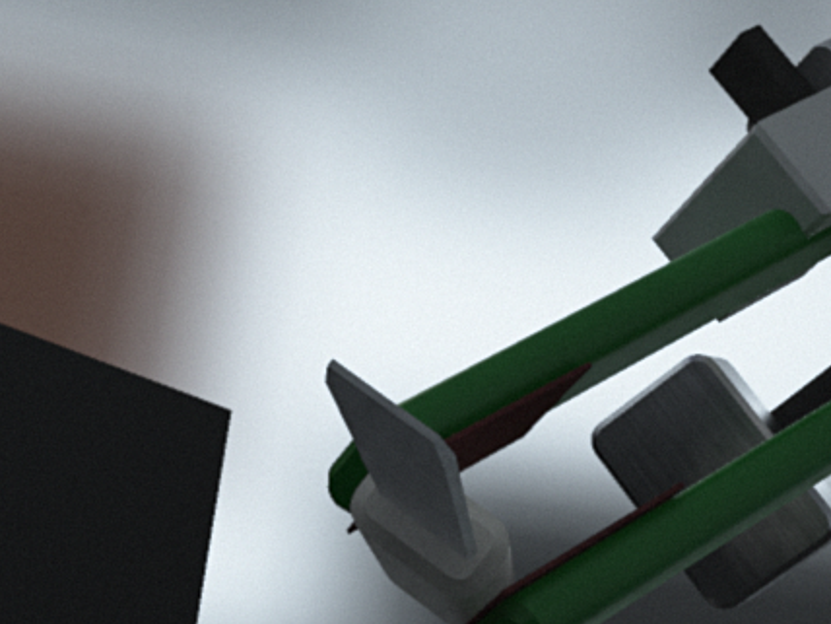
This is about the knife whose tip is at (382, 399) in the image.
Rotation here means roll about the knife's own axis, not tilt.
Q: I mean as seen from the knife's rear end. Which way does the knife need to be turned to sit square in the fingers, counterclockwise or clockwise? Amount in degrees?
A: counterclockwise, 17°

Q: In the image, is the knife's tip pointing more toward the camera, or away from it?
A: toward

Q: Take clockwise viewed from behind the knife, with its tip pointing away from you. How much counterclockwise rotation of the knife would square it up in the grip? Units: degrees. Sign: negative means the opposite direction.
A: 17
